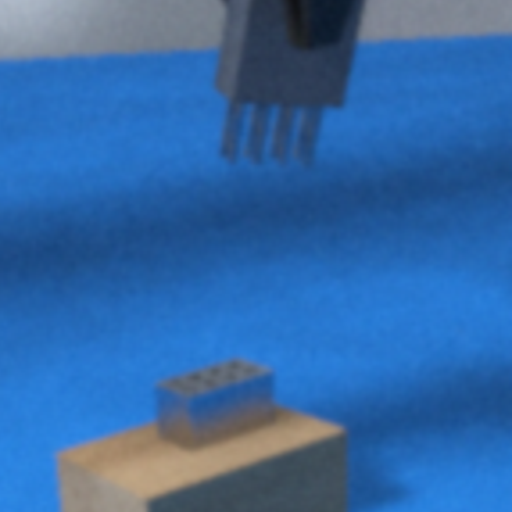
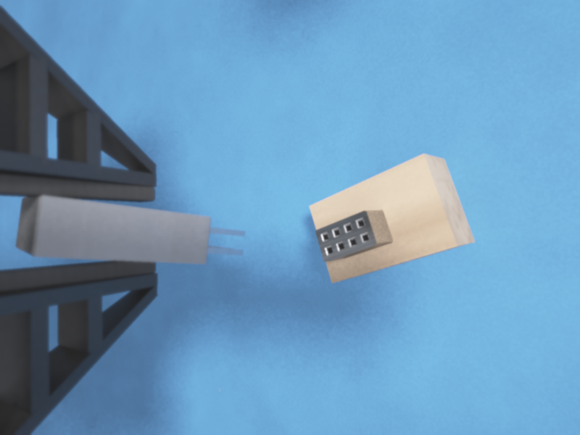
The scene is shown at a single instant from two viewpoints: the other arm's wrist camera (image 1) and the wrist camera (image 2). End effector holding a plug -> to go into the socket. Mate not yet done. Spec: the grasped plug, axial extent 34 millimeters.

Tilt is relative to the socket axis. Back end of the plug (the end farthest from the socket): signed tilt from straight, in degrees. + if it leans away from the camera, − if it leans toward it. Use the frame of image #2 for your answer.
9°
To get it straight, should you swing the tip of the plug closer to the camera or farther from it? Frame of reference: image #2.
farther
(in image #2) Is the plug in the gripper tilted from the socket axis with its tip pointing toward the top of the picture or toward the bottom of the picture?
down
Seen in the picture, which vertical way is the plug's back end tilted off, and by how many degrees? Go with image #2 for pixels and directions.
Up, 9°
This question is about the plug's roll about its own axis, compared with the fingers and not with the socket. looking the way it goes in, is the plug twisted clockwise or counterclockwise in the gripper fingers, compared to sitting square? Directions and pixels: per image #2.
clockwise
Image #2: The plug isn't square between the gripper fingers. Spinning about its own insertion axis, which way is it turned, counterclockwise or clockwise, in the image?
clockwise
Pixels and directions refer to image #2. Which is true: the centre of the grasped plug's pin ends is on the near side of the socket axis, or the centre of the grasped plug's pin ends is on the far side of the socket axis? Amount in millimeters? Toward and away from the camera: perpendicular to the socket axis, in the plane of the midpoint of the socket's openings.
far side, 8.1 mm
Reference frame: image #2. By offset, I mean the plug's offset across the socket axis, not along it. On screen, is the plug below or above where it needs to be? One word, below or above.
above
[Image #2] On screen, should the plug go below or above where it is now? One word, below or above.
below
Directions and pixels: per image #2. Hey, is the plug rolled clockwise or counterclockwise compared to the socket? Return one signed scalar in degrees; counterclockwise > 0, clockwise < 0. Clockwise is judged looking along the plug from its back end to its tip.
-21
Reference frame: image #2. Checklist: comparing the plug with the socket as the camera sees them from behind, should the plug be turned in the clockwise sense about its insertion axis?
No
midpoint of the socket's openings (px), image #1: (213, 376)
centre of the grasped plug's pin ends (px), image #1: (265, 160)
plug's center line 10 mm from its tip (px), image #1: (279, 85)
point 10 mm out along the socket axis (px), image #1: (210, 309)
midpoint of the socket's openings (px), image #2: (344, 237)
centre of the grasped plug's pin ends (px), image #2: (227, 241)
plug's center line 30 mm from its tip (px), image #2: (54, 226)
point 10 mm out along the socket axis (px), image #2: (320, 239)
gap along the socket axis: 29.5 mm
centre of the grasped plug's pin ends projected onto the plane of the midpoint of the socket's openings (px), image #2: (316, 233)
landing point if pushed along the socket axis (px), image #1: (271, 369)
